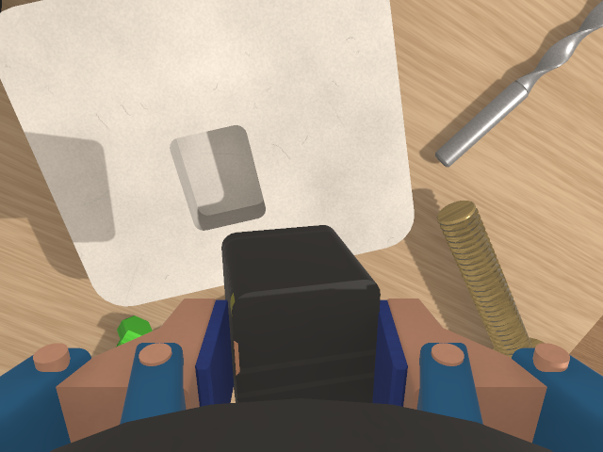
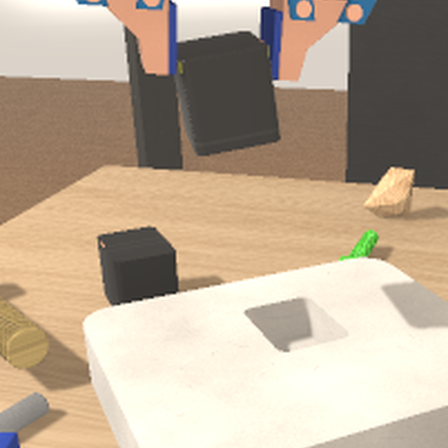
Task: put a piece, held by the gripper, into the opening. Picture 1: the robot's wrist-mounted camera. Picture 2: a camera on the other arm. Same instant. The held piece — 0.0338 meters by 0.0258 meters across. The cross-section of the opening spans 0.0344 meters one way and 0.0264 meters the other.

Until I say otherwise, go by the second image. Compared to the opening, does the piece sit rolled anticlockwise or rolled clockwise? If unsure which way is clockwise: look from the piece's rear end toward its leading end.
clockwise
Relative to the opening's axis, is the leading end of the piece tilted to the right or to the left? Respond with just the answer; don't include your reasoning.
right
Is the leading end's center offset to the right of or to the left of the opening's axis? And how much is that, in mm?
left, 19.2 mm
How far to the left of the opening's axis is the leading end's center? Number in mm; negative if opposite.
19.2
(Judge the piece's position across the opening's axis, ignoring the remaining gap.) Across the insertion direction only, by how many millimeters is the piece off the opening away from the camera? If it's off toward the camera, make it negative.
+6.0 mm
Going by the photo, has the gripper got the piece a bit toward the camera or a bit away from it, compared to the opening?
A bit away from the camera, 6.0 mm.
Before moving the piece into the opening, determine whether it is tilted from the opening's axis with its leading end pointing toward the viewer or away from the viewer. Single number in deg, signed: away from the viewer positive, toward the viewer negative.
3
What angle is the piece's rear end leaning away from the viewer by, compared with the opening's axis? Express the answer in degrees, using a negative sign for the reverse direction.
-3
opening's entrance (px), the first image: [219, 180]
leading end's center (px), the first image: [281, 296]
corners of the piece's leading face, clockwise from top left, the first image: [220, 233], [336, 223], [333, 349], [229, 364]
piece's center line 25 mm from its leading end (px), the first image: [306, 362]
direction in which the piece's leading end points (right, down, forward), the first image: [-0.22, -0.35, 0.91]
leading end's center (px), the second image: [231, 134]
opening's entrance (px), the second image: [295, 322]
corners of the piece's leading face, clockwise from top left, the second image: [184, 128], [260, 114], [283, 140], [197, 157]
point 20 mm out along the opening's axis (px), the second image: [294, 269]
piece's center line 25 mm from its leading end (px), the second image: [217, 51]
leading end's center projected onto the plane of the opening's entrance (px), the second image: [239, 316]
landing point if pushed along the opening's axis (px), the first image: [271, 204]
